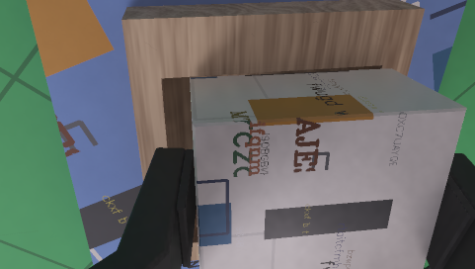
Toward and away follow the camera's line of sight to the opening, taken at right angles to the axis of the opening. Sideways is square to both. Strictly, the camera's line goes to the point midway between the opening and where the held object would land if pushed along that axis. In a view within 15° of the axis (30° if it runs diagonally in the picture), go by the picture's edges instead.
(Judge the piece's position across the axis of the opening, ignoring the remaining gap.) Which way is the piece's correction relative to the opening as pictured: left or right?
Left
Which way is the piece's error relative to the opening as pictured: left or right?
Right
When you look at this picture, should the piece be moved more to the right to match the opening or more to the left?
left
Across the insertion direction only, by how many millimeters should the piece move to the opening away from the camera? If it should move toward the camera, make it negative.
+2.1 mm
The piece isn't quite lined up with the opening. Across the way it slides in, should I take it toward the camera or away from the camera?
away
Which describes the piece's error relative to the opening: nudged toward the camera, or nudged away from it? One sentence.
It's nudged toward the camera.
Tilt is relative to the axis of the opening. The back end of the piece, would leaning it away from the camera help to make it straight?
Yes
